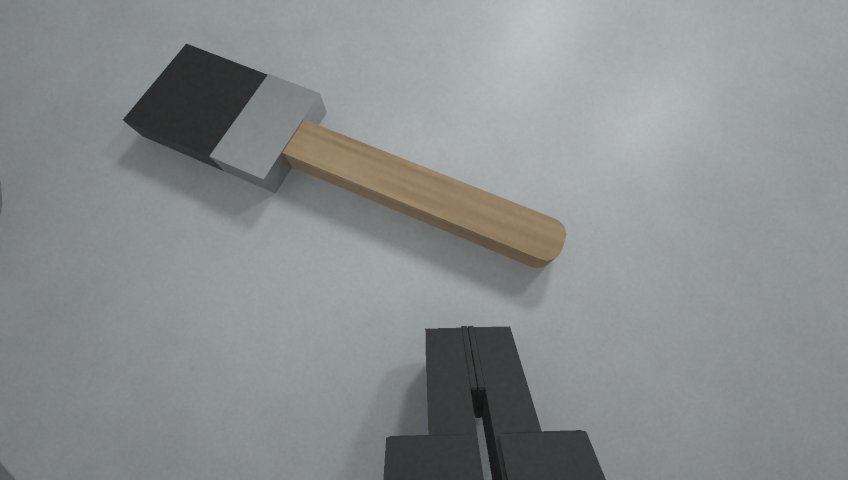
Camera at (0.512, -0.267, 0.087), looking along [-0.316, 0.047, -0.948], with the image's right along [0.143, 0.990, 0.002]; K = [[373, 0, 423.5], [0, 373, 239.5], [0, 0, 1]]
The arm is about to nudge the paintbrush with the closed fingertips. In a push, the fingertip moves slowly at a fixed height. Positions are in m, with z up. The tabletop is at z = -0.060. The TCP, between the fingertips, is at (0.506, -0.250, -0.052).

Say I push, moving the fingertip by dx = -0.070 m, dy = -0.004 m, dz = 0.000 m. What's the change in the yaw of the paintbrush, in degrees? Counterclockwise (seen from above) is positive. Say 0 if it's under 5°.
15

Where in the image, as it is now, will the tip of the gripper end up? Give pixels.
(428, 170)
